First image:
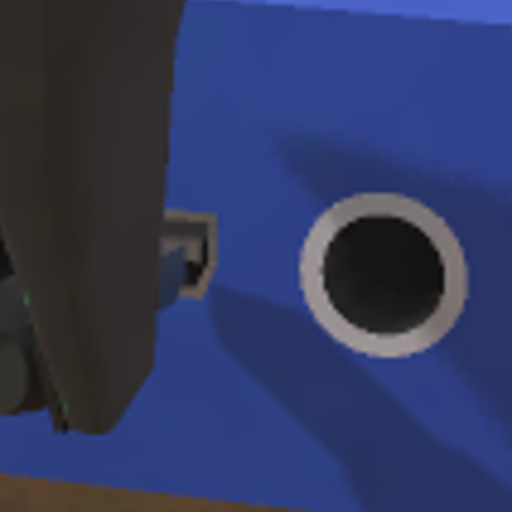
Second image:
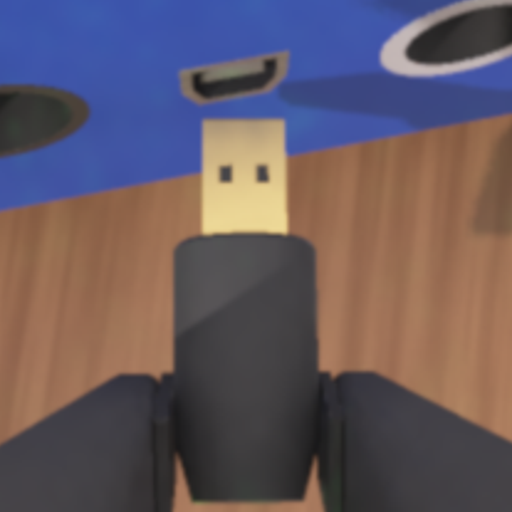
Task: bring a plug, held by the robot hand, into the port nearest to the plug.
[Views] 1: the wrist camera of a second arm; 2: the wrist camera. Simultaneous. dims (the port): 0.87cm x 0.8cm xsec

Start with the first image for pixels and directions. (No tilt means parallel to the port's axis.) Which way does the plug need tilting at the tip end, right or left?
Left
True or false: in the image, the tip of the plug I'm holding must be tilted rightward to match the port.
False
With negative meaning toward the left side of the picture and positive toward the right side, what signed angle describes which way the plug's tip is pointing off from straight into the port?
+11°
